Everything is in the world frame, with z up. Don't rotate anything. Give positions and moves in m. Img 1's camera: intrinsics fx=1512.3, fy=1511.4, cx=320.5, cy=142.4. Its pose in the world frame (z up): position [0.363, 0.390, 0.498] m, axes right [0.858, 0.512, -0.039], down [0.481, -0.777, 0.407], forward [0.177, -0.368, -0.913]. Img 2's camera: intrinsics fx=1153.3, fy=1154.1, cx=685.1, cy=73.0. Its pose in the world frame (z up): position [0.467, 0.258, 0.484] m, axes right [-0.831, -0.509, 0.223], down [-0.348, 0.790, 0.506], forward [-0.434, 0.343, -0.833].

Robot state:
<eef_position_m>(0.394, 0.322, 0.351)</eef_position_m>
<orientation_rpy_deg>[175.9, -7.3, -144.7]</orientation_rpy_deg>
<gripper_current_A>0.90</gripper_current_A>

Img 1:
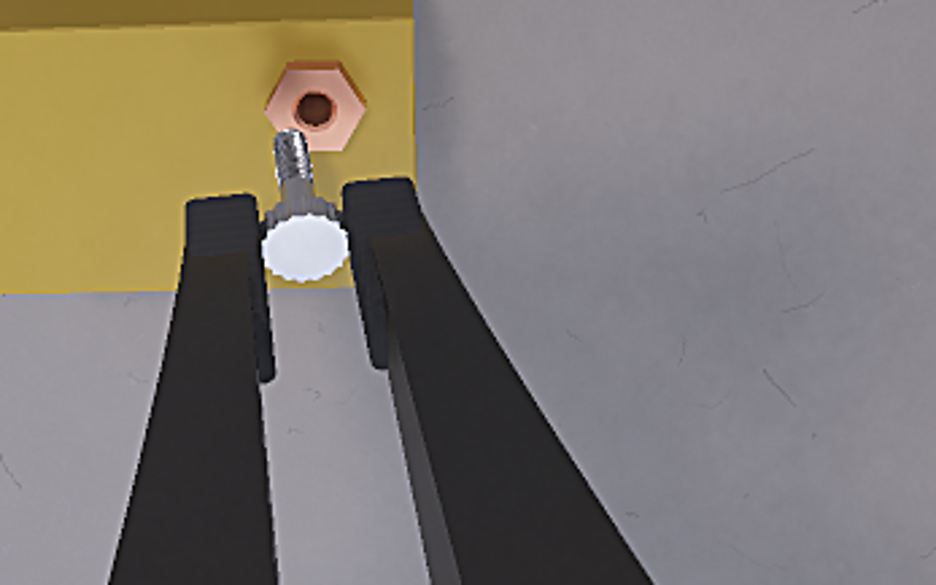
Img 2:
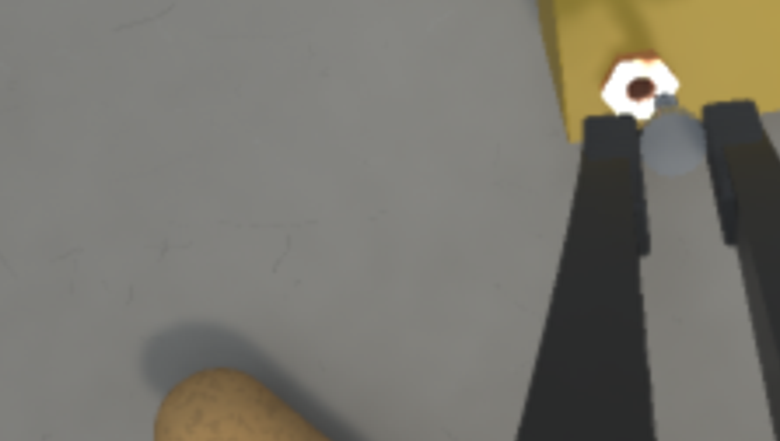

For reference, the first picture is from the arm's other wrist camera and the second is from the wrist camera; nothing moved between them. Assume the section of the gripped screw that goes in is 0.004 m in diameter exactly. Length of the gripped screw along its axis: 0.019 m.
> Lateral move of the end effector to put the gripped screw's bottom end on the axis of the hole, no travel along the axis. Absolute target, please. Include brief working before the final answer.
Now at (0.394, 0.322, 0.351)
Move by (0.002, 0.002, 0.000)
x: 0.394 + 0.002 = 0.396
y: 0.322 + 0.002 = 0.324
z: 0.351 + 0.000 = 0.351
=> (0.396, 0.324, 0.351)
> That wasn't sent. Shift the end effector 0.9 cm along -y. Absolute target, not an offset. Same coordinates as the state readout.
(0.394, 0.313, 0.351)
